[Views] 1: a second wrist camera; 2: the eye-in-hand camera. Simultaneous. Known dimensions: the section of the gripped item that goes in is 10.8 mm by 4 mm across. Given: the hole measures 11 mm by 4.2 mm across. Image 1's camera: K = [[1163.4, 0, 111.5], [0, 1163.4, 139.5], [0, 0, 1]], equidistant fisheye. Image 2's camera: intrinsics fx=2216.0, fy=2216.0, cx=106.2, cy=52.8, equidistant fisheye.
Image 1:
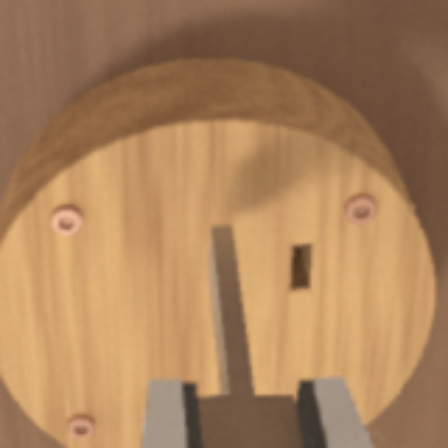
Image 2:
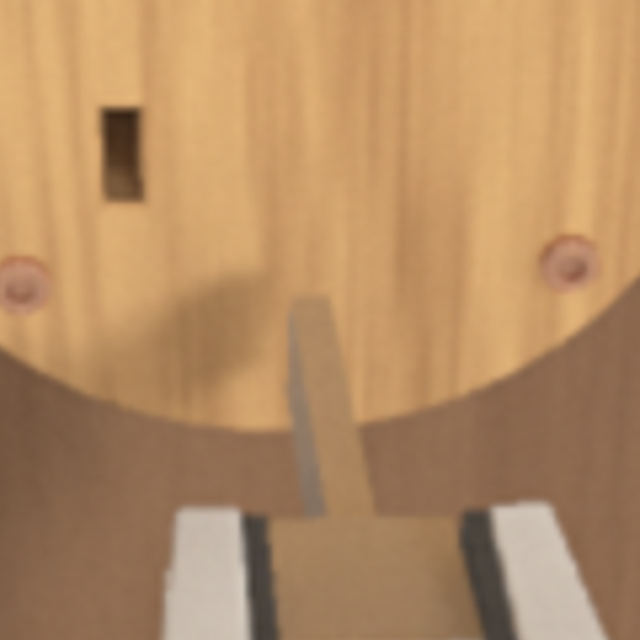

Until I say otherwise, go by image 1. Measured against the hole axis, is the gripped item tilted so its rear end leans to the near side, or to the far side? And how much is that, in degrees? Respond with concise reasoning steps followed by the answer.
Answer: If it were straight, the gripped item would be seen about 34° from end-on
It's seen about 39° from end-on
Its rear end leans 39 - 34 = 5° to the far side, so its tip points to the near side
Answer: 5° to the far side
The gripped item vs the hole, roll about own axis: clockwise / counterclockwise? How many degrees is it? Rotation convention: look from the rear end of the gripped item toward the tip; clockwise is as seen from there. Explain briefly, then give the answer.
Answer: Across its tip, its midline runs from [209, 249] to [230, 249]
Matched to the hole, that would run from [209, 249] to [230, 248]
So it's rolled about 2° clockwise
Answer: 2° clockwise
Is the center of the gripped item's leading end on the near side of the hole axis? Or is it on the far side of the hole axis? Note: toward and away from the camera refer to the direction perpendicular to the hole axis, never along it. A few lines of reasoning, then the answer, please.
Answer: Image 1: tip at [220, 249], hole at [301, 268]
Image 2: tip at [307, 345], hole at [121, 158]
Let g be the gap along the axis, d the offset away from image 1's camera, and s the offset to the right in image 1
s ≈ -14.8 mm
In image 1 it looks -7.1 mm out along the axis: 0.58 g + 0.81 d + 0.04 s = -7.1
In image 2 it looks 18.9 mm out along the axis: 0.45 g - 0.87 d + 0.19 s = 18.9
Solving: g = 13.7 mm, d = -17.9 mm
Answer: near side
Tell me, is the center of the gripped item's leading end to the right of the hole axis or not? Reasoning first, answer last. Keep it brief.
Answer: Tip at [220, 249], hole at [301, 268]
Gap along the axis ≈ 13.8 mm
Pushed straight in, it lands at [214, 210]
Its miss has a component of 74.5 px left
Scale that way ≈ 5.03 px/mm
Offset = 74.5 / 5.03 = 14.8 mm
Answer: no
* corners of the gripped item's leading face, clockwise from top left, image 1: [210, 225], [232, 225], [228, 271], [207, 271]
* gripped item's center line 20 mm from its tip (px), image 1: [228, 321]
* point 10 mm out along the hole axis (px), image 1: [308, 297]
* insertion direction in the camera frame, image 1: [0.00, -0.47, 0.88]
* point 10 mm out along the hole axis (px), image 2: [122, 205]
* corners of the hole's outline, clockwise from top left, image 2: [98, 110], [140, 109], [143, 205], [103, 206]
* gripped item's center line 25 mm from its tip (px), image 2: [330, 472]
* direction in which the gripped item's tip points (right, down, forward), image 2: [0.00, -0.33, 0.94]
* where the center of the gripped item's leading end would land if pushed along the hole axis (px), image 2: [297, 276]
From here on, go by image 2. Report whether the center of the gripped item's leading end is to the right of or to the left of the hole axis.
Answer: right
